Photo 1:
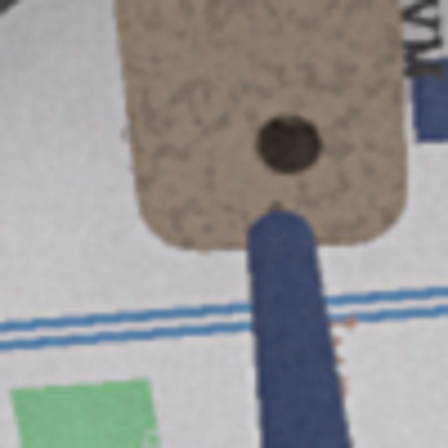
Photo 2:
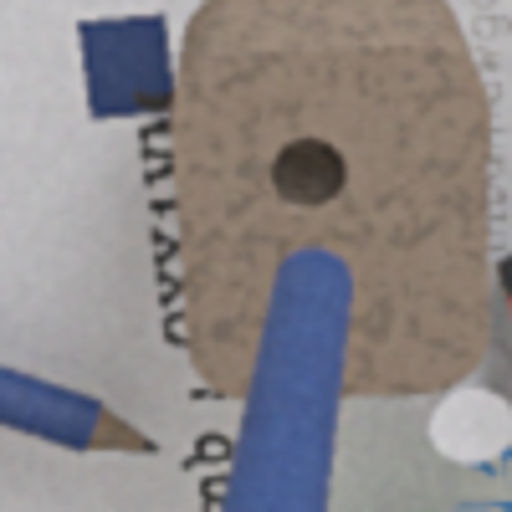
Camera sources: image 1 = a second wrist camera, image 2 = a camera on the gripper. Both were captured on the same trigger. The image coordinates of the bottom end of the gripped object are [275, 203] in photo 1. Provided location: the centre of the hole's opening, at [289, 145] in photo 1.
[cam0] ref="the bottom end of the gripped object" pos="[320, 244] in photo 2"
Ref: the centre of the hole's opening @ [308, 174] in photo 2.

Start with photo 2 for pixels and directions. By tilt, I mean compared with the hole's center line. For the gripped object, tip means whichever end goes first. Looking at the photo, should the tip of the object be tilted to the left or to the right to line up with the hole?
To the left.

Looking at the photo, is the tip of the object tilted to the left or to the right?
To the right.

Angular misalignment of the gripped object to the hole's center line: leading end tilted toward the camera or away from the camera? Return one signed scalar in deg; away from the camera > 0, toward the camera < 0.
2

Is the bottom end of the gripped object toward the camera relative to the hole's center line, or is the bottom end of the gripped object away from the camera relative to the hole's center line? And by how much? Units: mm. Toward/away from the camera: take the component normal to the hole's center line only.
Away, 0.2 mm
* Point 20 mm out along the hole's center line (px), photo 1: [283, 187]
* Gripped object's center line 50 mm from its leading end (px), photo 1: [294, 356]
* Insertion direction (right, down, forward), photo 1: [0.00, -0.36, 0.93]
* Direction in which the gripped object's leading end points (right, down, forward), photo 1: [-0.11, -0.37, 0.92]
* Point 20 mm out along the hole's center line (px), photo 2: [312, 223]
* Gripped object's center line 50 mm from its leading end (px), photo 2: [291, 408]
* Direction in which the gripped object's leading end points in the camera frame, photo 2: [0.11, -0.34, 0.93]
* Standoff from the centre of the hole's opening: 27.5 mm
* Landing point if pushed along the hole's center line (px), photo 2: [314, 175]
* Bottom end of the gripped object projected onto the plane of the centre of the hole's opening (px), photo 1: [283, 144]

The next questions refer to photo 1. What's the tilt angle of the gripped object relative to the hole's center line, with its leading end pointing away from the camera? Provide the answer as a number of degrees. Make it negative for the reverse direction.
0
